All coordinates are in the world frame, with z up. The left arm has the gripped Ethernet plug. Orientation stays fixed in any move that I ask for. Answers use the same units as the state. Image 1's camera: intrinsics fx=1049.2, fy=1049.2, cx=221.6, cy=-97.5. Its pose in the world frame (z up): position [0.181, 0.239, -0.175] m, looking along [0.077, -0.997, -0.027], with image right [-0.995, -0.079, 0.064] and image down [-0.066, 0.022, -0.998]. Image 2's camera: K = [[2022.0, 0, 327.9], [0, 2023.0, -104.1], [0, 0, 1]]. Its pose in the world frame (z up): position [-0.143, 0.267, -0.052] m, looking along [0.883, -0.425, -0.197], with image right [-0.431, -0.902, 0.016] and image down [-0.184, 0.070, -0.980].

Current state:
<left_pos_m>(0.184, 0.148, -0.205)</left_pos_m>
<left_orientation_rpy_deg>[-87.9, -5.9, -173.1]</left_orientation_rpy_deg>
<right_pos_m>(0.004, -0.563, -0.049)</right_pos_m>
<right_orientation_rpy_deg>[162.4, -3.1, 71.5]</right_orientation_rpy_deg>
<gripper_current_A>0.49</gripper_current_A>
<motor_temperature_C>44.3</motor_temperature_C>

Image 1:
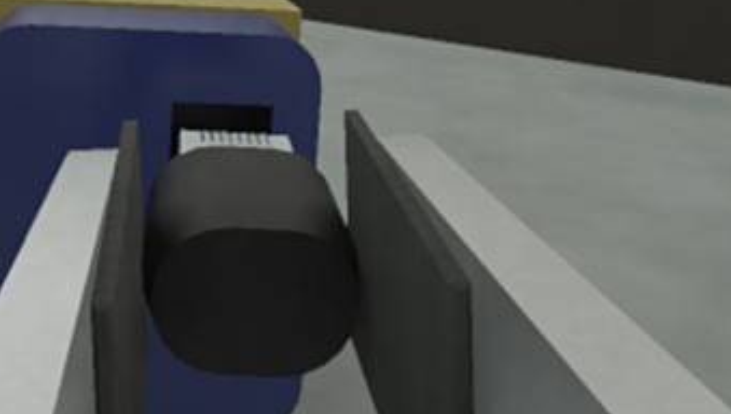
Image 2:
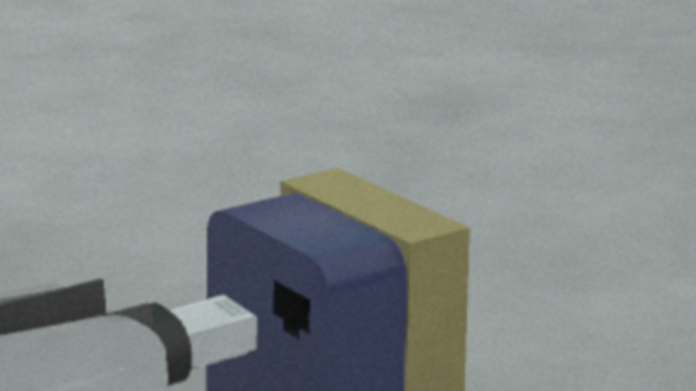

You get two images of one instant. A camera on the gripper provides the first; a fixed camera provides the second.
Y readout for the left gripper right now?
0.148 m
